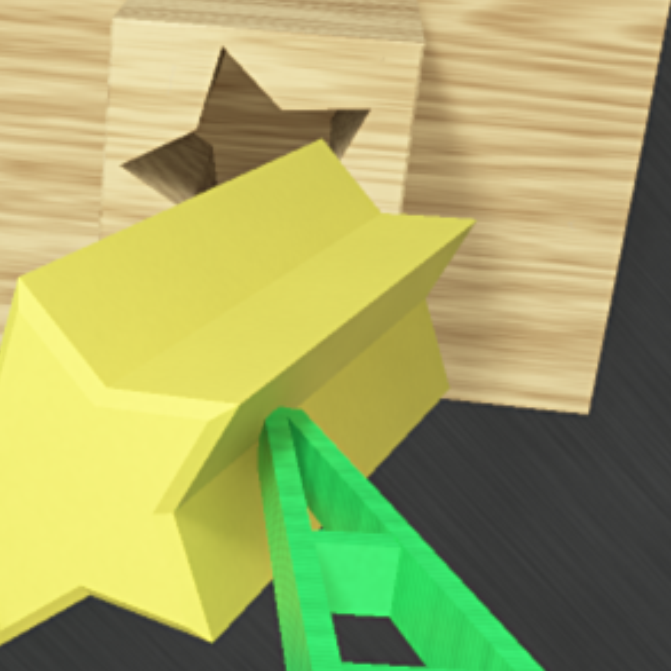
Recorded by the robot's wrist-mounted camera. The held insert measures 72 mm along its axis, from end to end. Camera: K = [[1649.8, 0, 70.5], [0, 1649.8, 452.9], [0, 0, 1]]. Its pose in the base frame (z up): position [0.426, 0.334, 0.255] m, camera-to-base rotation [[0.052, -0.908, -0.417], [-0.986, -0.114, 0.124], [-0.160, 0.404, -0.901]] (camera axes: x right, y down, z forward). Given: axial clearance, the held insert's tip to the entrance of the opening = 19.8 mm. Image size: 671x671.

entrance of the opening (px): [251, 177]
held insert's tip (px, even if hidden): [350, 281]
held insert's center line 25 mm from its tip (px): [273, 336]
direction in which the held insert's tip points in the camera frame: [0.45, -0.31, 0.84]
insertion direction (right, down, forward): [0.16, -0.40, 0.90]
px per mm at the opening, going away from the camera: 8.0
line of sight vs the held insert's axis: 22°
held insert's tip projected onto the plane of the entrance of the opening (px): [351, 231]
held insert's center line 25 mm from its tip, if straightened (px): [348, 360]
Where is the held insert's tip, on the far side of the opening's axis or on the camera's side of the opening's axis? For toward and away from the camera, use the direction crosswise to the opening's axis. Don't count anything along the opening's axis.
far side
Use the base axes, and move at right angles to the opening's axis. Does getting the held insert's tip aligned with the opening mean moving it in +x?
yes
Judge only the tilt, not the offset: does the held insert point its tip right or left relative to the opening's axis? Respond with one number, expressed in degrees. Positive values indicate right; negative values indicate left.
18
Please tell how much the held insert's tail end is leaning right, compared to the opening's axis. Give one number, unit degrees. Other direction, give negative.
-18
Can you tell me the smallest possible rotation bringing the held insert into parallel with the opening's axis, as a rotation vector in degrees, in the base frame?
[18, -3, 0]
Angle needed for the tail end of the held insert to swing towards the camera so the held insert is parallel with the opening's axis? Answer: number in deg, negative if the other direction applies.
-3
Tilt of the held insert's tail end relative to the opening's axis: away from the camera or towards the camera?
towards
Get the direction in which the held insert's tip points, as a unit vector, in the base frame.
[-0.05, -0.30, -0.95]
